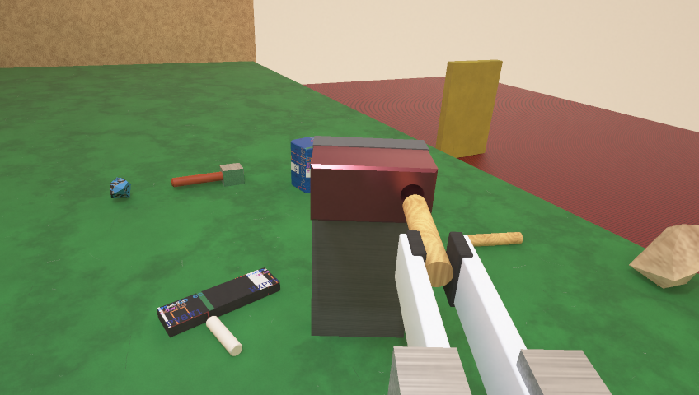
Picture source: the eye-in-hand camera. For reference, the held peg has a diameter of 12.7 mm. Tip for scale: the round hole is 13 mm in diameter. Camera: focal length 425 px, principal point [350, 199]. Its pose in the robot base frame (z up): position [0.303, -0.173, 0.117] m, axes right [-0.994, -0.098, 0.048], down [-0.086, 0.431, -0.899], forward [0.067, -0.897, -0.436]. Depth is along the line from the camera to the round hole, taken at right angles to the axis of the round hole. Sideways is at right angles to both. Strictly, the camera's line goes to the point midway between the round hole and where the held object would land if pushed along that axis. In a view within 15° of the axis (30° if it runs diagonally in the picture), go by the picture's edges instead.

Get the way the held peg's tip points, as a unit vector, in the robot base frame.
[0.11, -0.99, 0.00]
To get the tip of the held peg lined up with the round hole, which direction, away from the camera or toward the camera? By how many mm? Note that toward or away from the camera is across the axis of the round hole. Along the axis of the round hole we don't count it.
3 mm toward
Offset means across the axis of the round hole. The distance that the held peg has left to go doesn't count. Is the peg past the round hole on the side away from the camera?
Yes
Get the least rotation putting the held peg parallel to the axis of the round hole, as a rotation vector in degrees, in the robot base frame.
[0, 0, 0]
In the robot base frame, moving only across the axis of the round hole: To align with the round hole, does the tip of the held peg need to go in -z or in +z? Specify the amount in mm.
3 mm +z
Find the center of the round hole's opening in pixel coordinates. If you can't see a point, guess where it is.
[412, 195]
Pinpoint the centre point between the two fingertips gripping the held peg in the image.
[430, 256]
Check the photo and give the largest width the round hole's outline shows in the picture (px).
24
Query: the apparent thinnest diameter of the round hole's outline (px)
21
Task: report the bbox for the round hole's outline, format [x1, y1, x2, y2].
[400, 184, 424, 205]
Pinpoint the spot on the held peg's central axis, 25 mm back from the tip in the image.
[422, 228]
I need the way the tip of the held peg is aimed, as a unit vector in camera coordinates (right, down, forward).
[-0.02, -0.44, 0.90]
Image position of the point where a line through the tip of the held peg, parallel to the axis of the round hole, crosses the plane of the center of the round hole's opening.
[412, 199]
